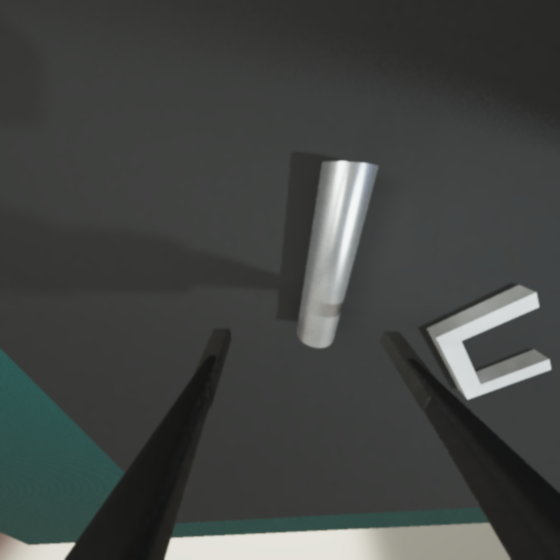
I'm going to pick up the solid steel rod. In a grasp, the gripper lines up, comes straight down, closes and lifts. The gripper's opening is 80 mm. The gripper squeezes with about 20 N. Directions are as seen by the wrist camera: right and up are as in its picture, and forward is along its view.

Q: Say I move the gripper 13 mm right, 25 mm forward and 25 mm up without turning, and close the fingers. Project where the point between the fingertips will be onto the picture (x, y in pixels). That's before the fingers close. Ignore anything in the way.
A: [321, 287]

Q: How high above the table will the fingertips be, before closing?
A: 10 mm

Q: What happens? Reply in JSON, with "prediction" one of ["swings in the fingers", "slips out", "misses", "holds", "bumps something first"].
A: {"prediction": "holds"}
